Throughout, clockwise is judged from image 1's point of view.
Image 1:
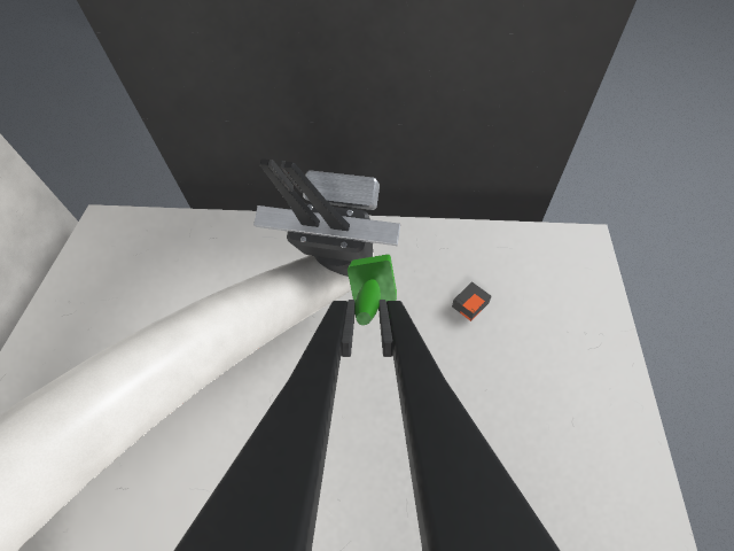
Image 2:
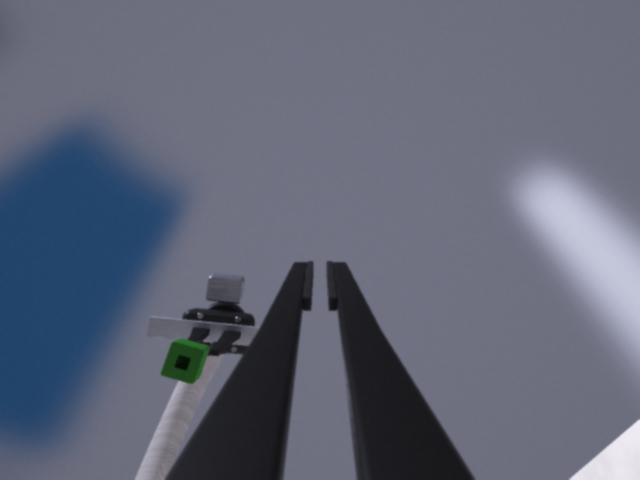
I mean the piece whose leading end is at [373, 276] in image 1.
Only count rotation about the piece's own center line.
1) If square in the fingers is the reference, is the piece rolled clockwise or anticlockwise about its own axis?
anticlockwise
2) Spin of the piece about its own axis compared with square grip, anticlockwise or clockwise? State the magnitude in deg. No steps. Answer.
anticlockwise, 10 deg
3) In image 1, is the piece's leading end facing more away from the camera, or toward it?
away
